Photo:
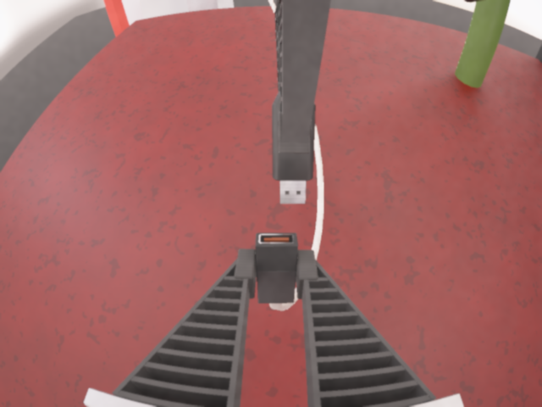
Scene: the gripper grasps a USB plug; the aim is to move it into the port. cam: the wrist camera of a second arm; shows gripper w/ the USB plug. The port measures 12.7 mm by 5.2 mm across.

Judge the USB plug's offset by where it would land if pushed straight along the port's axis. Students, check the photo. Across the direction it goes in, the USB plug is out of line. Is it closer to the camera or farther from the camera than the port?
Farther
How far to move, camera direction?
29.3 mm toward the camera.
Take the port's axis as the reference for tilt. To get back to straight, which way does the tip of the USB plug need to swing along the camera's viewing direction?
Away from the camera
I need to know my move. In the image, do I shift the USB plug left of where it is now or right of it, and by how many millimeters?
Left of it, 6.3 mm
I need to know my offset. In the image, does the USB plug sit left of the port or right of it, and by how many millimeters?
Right of it, 6.3 mm
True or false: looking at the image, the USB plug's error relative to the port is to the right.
True
